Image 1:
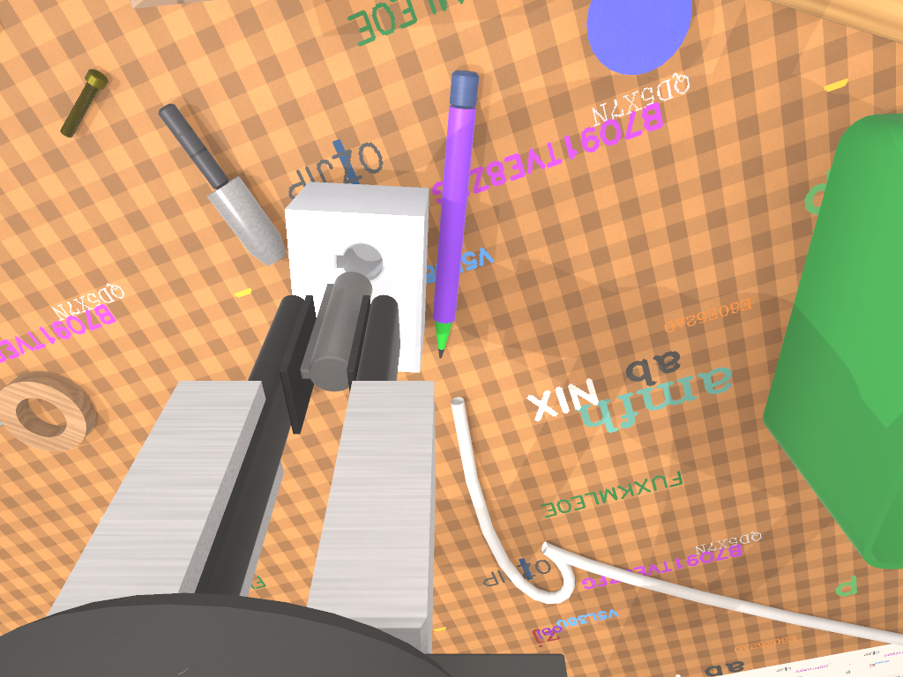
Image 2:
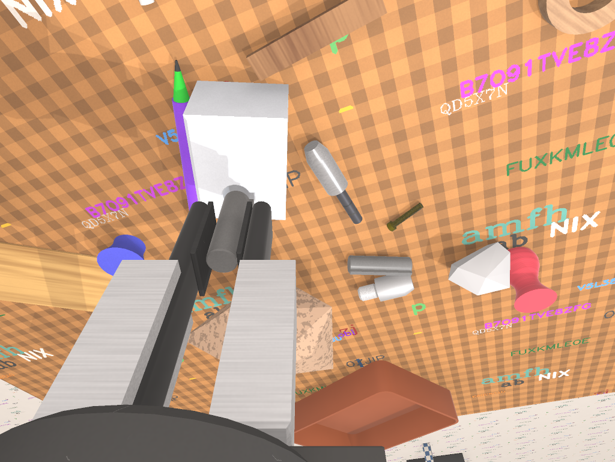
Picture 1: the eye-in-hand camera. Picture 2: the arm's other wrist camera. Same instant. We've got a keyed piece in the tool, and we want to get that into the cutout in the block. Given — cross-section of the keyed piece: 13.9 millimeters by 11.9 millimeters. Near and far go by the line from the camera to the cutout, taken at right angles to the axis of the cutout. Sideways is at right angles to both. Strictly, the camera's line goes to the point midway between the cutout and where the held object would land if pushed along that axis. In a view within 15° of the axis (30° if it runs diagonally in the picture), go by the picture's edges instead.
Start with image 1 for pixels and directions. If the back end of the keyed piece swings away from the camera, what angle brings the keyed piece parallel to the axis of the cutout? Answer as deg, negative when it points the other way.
-6
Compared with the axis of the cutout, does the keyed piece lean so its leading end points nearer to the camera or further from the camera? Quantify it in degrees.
6° nearer
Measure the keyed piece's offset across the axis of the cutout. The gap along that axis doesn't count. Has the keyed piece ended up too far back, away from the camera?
Yes
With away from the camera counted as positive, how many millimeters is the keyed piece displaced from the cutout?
4.7 mm
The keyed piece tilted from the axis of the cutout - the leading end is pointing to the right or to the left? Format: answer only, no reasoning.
Left
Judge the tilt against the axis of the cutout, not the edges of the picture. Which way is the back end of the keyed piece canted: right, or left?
It's canted right.
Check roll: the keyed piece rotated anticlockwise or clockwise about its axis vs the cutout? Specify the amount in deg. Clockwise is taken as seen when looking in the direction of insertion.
3° anticlockwise
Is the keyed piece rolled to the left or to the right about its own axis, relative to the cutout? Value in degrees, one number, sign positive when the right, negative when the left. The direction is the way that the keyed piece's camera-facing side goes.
-3
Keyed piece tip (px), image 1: (353, 287)
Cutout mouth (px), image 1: (362, 263)
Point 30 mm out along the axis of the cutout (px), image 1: (346, 304)
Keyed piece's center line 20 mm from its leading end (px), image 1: (344, 324)
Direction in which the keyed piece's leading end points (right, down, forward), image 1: [0.00, -0.59, 0.81]
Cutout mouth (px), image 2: (236, 196)
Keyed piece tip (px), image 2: (237, 201)
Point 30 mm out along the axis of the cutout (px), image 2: (228, 240)
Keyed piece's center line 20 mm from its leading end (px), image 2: (230, 226)
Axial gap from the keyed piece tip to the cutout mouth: 8.8 mm
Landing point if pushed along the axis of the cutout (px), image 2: (239, 189)
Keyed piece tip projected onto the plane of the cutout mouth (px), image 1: (357, 276)
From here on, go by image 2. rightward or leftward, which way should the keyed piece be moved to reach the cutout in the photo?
leftward
